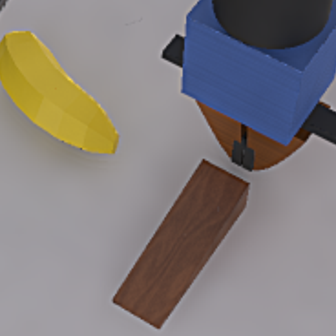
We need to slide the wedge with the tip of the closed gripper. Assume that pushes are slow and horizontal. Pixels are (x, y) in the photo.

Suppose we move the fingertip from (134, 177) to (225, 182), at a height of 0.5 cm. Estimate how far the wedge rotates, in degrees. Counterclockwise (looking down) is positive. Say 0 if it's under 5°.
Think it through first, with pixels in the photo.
In the photo, it goes mostly right.
The center of mass is at (192, 230).
The push's line passes above the center of mass.
Pushing right, above the center of mass, turns it clockwise.
Answer: -35
